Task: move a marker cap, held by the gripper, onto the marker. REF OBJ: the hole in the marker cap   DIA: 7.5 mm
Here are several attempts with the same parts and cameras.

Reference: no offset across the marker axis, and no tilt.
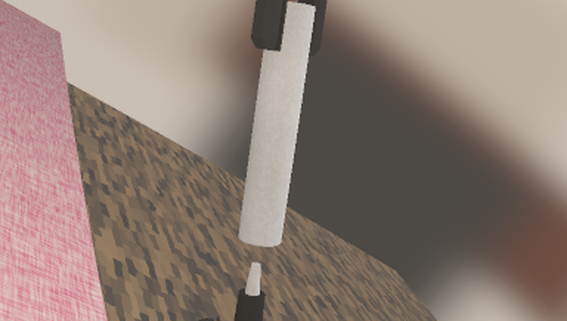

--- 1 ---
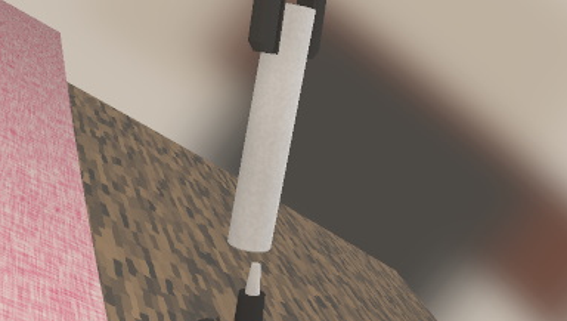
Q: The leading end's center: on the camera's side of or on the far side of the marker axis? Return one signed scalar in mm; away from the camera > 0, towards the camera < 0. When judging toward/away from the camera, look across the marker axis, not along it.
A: -2.8

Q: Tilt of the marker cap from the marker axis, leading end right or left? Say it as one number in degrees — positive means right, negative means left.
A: -2

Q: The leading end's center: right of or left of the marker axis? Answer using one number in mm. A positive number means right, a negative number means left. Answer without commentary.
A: -2.2
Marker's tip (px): [256, 263]
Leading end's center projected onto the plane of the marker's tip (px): [245, 266]

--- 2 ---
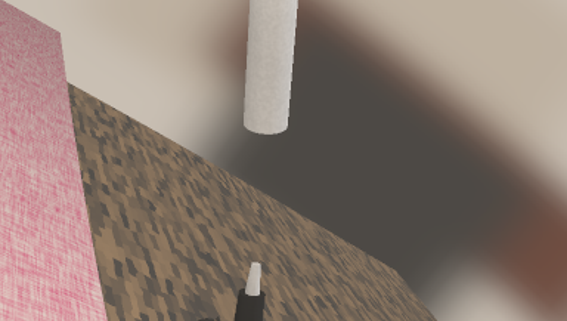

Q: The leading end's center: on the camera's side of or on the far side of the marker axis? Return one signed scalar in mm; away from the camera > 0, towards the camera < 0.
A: 1.7

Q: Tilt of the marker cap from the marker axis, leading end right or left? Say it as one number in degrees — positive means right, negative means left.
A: 4

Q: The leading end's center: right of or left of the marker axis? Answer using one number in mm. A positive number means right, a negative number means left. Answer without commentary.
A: -2.2
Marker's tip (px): [256, 263]
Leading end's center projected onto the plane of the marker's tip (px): [247, 260]

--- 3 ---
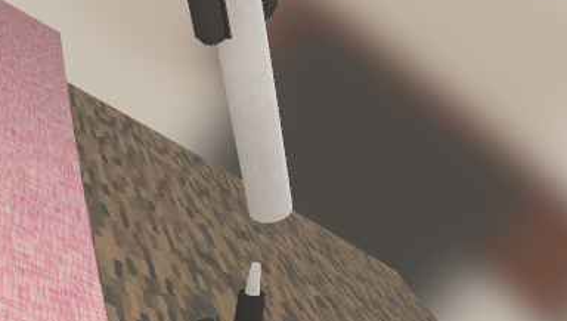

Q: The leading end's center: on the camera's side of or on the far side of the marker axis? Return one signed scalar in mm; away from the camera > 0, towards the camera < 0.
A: -1.4

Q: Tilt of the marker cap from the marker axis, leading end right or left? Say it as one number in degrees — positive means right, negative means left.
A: 15

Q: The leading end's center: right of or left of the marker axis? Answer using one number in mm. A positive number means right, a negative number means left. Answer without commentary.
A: 1.6
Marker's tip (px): [256, 263]
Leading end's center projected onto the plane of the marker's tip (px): [263, 266]
